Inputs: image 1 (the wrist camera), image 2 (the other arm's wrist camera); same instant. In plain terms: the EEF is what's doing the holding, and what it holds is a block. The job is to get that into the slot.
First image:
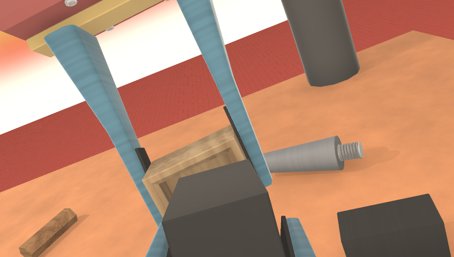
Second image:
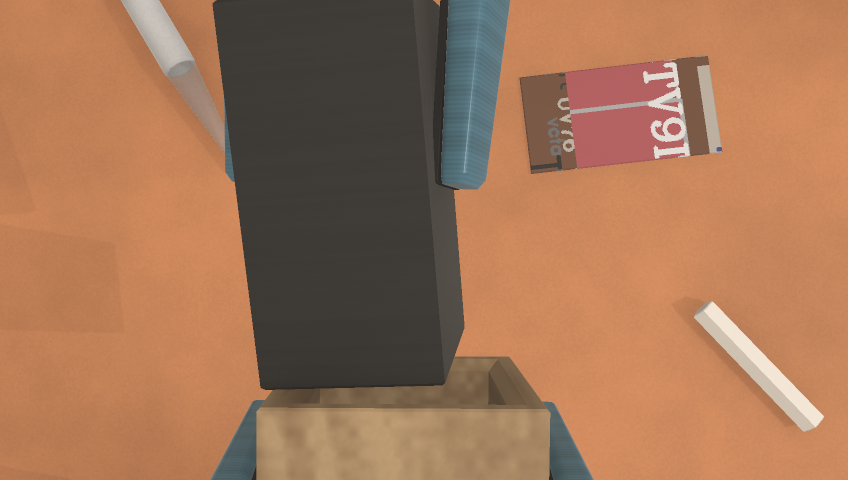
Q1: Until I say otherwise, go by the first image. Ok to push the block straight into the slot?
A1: Not yet. Tilt the block's tail end 9° away from the camera, pivoting on its tip. Roll it 10° counterclockwise, as seen from its tail end. Move the block 5 mm left and 2 mm away from the camera. Then guide it straight in.

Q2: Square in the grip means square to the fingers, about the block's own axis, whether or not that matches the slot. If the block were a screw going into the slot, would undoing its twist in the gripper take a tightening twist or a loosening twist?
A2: It would take a tightening twist of 15 degrees.

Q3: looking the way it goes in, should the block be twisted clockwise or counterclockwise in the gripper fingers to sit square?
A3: clockwise
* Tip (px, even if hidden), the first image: (223, 202)
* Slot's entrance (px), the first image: (210, 202)
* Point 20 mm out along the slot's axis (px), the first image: (208, 225)
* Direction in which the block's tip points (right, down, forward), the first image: [-0.04, -0.08, 1.00]
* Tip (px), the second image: (372, 358)
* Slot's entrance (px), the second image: (404, 378)
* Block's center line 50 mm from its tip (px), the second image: (342, 59)
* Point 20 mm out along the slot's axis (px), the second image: (405, 260)
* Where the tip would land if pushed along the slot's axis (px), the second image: (371, 376)
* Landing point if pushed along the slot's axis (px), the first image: (223, 199)
